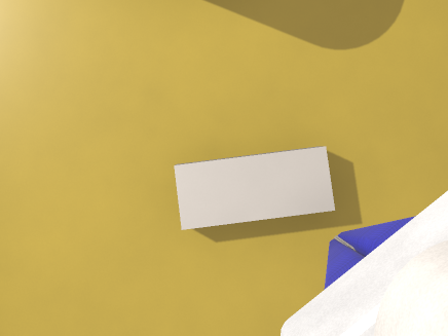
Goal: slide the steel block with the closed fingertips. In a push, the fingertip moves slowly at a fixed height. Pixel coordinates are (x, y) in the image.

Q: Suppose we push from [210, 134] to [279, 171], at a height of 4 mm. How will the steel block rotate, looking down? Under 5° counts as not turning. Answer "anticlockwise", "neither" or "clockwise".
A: clockwise

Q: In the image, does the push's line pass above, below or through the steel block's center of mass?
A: Above it

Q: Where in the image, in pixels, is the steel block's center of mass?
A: [252, 186]

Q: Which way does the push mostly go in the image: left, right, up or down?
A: right
